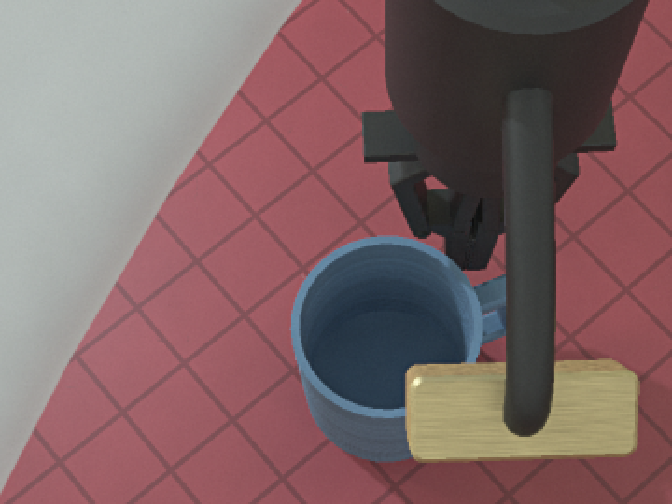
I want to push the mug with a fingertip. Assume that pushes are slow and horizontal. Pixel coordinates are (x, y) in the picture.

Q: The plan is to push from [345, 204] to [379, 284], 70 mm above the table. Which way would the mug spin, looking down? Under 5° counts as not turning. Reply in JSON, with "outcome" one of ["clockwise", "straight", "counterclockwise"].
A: {"outcome": "straight"}
